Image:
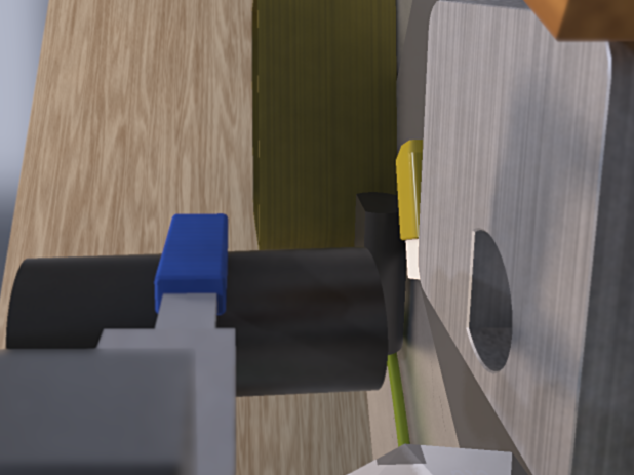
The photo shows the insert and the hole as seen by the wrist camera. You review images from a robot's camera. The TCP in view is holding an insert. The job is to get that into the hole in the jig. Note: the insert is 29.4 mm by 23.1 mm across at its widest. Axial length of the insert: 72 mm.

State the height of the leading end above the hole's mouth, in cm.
2.77
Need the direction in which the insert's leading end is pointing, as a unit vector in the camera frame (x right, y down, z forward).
[1.00, -0.02, 0.06]
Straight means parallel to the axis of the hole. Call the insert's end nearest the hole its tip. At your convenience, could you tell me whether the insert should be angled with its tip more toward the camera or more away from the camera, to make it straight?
Toward
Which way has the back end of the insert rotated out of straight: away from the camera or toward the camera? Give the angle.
Toward the camera, 4°
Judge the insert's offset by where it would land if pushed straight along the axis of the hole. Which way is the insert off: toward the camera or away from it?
Toward the camera, 7.1 mm.
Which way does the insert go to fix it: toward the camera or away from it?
Away from the camera, 7.1 mm.
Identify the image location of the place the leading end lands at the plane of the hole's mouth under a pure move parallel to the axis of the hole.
(497, 315)
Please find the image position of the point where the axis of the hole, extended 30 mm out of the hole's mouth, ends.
(351, 299)
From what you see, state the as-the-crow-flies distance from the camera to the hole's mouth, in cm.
16.5 cm
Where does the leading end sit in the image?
(367, 316)
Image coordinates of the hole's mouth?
(483, 298)
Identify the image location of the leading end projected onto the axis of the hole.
(361, 299)
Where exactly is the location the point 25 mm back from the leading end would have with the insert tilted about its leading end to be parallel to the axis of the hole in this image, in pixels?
(251, 316)
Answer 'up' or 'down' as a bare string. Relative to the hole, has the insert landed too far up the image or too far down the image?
down
